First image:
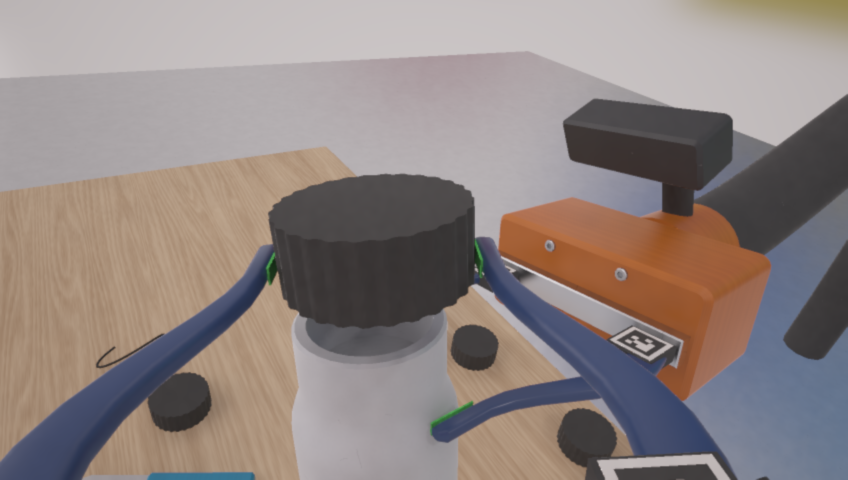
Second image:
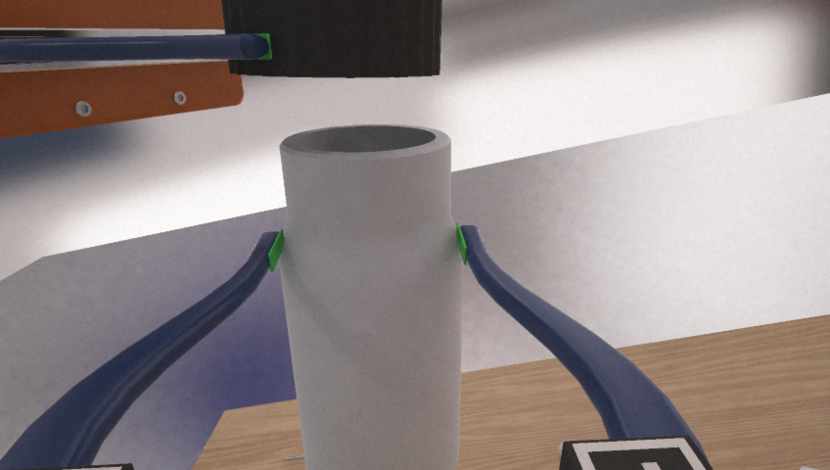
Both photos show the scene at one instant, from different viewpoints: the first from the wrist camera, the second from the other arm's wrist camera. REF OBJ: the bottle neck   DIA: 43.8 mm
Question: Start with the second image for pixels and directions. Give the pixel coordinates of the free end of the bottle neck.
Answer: (366,137)

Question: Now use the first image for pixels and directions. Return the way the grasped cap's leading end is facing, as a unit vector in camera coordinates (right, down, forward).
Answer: [0.05, 0.92, 0.39]

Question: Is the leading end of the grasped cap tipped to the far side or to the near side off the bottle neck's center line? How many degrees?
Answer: 1 degree to the near side

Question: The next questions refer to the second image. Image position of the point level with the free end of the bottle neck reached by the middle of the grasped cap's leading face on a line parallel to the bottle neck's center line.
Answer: (342,138)

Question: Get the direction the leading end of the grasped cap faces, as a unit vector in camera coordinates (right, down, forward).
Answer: [-0.01, 0.94, 0.35]

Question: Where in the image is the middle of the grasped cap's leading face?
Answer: (337,72)

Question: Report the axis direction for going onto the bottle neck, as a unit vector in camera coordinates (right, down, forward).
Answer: [0.02, 0.93, 0.37]

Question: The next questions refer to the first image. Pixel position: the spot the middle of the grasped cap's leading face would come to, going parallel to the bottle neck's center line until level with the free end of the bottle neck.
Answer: (382,326)

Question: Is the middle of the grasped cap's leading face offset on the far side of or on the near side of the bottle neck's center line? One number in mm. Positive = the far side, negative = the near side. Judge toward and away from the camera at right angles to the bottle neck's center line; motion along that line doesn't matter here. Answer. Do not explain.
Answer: -5.1

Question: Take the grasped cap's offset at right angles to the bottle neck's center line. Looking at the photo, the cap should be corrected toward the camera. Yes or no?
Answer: No

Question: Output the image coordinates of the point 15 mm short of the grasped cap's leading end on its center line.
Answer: (374,222)

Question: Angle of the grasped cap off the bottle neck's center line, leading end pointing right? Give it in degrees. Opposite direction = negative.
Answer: 2

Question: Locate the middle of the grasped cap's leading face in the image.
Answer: (379,275)

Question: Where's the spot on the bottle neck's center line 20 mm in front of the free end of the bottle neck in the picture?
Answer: (365,253)

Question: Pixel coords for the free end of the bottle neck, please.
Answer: (370,317)

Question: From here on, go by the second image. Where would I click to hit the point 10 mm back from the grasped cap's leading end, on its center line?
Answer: (336,28)

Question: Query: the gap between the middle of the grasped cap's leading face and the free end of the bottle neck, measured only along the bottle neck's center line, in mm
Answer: 15.9
